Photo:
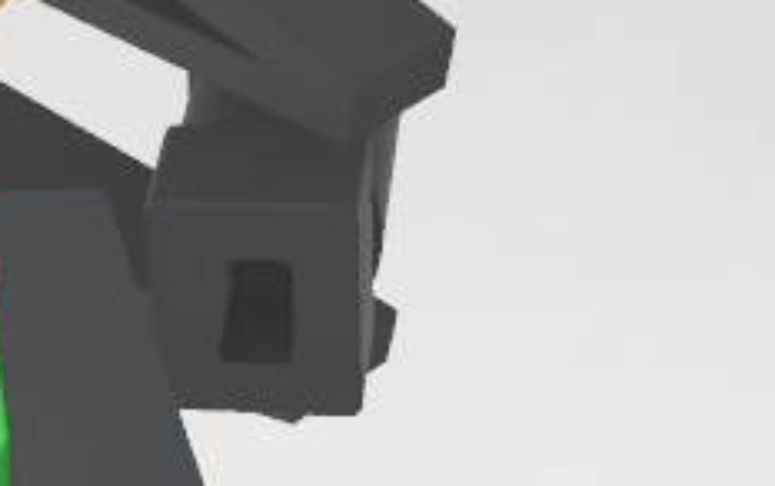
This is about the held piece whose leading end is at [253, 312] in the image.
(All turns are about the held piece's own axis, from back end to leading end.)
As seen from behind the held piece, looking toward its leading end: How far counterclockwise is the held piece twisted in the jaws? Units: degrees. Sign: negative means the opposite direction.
-10

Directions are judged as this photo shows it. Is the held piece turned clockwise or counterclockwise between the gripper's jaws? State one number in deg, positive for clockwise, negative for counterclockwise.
-10

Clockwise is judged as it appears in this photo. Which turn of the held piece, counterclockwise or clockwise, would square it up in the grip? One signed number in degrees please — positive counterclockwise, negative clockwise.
-10

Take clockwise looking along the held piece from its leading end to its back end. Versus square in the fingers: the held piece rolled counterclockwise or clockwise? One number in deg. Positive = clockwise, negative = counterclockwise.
-10

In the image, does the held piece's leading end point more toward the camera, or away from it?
Toward
